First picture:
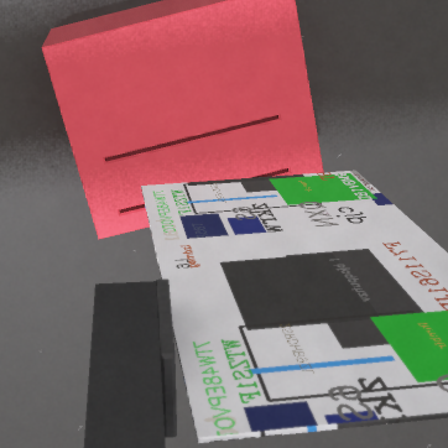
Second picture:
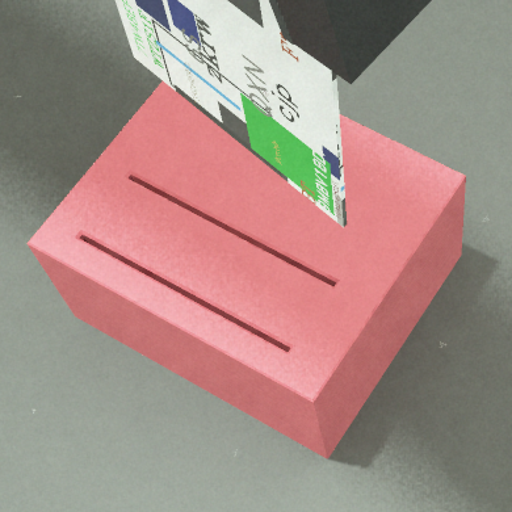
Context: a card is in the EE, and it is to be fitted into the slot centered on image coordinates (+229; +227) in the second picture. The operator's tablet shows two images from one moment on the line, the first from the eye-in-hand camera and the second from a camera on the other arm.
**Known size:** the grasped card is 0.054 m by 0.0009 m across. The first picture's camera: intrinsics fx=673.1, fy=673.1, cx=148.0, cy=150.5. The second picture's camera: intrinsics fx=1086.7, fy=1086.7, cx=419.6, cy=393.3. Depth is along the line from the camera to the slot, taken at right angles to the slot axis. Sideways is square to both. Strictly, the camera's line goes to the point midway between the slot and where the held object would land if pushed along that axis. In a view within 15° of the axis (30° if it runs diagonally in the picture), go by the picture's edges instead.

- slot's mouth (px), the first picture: (191, 139)
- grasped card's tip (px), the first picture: (249, 179)
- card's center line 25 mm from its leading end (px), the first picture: (277, 221)
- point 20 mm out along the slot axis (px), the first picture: (200, 161)
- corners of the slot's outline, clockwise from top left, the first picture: (108, 157), (275, 116), (276, 120), (109, 161)
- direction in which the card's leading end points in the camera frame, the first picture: [-0.09, -0.32, 0.94]
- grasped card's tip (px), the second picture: (237, 139)
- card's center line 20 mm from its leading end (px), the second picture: (221, 68)
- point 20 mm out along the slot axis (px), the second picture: (212, 175)
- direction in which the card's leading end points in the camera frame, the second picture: [-0.03, 0.37, 0.93]
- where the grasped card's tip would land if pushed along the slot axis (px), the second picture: (266, 248)
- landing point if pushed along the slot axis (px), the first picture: (223, 131)

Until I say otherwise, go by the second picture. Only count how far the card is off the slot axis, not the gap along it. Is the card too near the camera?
Yes

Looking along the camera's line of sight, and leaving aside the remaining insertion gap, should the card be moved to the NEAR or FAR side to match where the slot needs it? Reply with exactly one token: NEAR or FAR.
FAR

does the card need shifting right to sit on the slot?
no

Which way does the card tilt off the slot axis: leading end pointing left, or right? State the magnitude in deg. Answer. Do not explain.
1° left

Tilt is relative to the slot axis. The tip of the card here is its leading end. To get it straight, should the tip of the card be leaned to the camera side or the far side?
Lean it 2° to the camera side.

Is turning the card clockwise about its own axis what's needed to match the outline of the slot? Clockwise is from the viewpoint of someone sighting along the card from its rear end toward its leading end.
no
